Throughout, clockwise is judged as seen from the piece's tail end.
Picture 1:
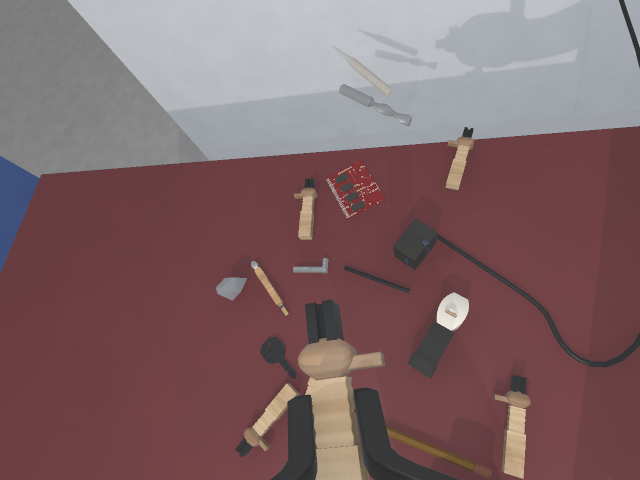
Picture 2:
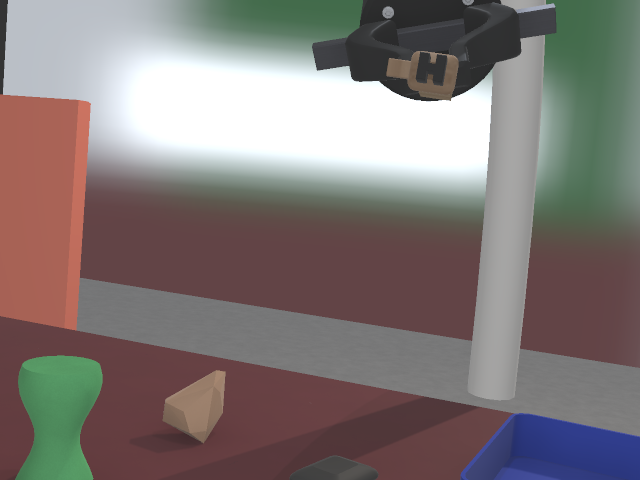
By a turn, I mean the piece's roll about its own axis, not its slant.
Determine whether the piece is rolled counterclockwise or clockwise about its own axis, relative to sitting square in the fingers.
Counterclockwise
